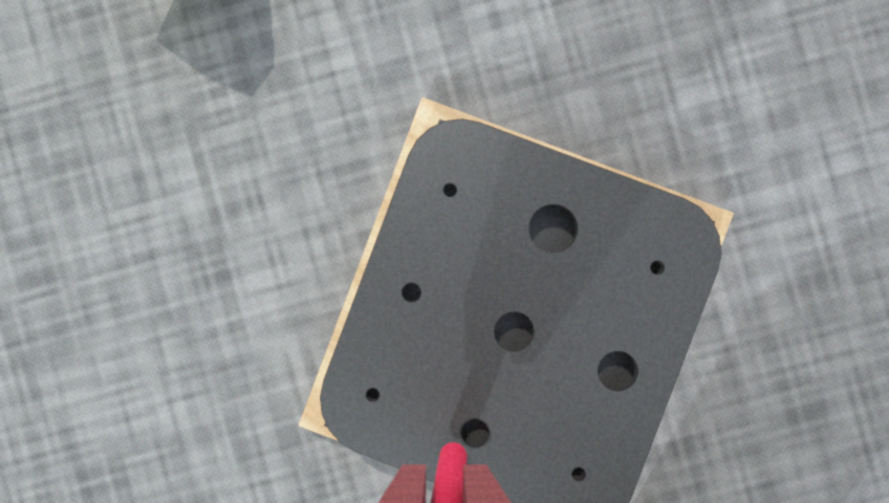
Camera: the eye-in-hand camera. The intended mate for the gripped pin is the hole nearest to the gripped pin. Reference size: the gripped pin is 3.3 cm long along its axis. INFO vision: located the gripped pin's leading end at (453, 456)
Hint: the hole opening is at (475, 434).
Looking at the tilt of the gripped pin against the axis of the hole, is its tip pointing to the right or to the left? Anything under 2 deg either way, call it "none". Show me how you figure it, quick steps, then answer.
Tip at (453, 456)
10 mm back along its center line: (450, 477)
If it were straight, that would be at (453, 477)
The difference has a component of 2.7 px to the left
At about 5.23 px/mm, that's 2.7 / 5.23 = 0.5 mm
Its back end leans asin(0.5 / 10) = 3° that way, so its tip points to the right
Answer: right
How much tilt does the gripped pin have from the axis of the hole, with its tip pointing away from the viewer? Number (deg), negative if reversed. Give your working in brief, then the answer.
If it were straight, the gripped pin would be seen about 22° from end-on
It's seen about 22° from end-on
Its back end leans 22 - 22 = 0°
Answer: 0
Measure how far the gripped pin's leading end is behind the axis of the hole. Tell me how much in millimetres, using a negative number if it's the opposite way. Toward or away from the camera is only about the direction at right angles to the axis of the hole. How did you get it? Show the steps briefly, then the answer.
Tip at (453, 456), hole at (475, 434)
Gap along the axis ≈ 4.8 mm
Pushed straight in, it lands at (453, 447)
Its miss has a component of 12.0 px away from the viewer
Scale that way ≈ 4.53 px/mm
Offset = 12.0 / 4.53 = 2.6 mm
Answer: 2.6
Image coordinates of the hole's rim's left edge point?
(460, 435)
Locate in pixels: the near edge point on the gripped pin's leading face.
(452, 442)
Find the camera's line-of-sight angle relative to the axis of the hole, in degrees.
20 deg
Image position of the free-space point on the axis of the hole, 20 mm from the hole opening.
(479, 474)
